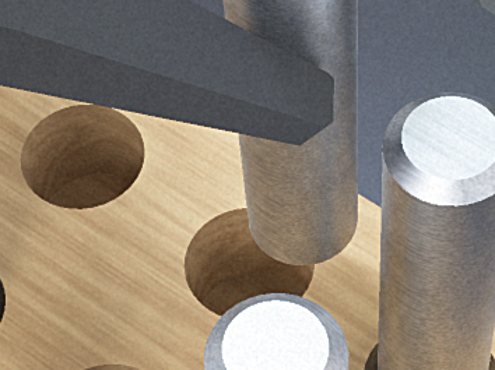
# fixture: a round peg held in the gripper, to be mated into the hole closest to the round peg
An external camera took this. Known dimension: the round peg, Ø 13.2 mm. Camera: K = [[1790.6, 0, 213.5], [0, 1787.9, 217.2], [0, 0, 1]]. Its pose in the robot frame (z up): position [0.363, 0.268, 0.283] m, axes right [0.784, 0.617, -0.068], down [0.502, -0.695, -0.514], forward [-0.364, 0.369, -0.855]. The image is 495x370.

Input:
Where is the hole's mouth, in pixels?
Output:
(249,263)

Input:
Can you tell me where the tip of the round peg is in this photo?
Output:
(303,223)

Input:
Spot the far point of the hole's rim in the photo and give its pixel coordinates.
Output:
(245,207)

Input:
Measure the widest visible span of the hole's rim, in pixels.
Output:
130 px

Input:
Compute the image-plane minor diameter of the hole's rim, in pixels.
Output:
113 px

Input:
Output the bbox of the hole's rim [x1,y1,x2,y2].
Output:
[184, 207, 314, 321]

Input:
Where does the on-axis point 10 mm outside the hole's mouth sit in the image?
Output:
(245,223)

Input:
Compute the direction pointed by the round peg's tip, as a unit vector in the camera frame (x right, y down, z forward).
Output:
[0.07, 0.47, 0.88]

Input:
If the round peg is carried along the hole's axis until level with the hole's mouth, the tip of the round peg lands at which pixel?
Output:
(305,272)

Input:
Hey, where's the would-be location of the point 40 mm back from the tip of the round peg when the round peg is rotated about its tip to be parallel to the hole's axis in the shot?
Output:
(293,22)

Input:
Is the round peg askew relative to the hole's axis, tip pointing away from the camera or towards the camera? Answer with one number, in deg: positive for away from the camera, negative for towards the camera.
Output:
3

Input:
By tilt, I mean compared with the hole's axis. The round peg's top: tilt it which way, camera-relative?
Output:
Away from the camera.

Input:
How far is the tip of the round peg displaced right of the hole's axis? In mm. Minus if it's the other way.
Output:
7.0

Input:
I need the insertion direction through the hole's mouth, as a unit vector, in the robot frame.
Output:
[0.00, 0.00, -1.00]

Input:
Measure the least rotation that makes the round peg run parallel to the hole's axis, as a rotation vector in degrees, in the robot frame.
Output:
[-2, -1, 0]

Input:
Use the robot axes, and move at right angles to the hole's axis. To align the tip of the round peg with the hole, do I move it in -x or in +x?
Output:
-x

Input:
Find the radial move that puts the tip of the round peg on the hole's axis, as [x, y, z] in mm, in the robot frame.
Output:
[-6.6, -3.1, 0.0]

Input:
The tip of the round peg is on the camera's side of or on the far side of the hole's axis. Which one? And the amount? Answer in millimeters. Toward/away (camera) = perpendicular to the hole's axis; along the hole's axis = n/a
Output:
Camera's side, 2.0 mm

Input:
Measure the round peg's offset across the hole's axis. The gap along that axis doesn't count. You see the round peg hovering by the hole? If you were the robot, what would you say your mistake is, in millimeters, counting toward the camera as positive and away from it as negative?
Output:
+2.0 mm

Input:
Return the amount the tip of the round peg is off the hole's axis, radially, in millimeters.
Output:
7.3 mm
